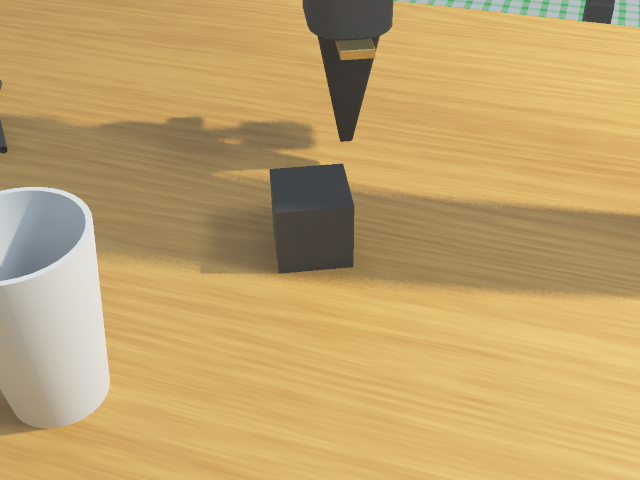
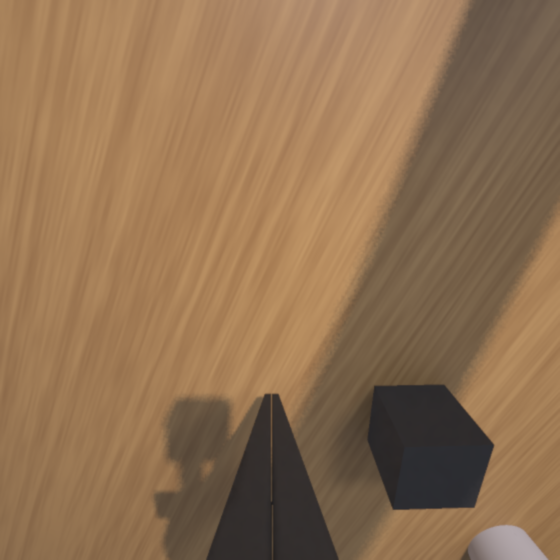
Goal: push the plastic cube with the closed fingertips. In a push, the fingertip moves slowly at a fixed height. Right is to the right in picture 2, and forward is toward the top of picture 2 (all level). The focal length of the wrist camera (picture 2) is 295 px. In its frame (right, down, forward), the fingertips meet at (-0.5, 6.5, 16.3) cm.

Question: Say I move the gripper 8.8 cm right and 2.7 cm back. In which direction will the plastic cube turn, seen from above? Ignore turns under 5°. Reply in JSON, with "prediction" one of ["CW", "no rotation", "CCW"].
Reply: {"prediction": "CW"}
